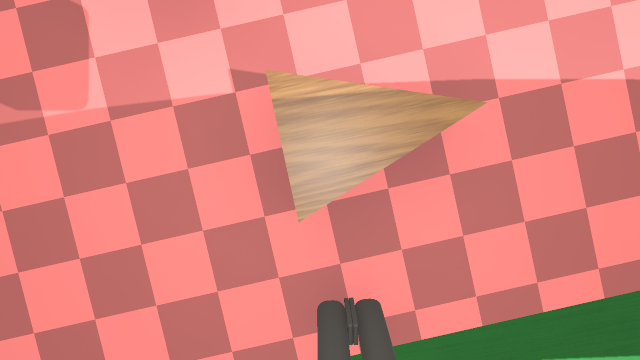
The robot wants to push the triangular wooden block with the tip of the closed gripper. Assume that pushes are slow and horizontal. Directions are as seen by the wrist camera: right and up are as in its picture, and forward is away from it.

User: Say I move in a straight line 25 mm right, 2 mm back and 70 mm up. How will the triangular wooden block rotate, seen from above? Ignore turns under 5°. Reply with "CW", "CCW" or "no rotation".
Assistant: CCW
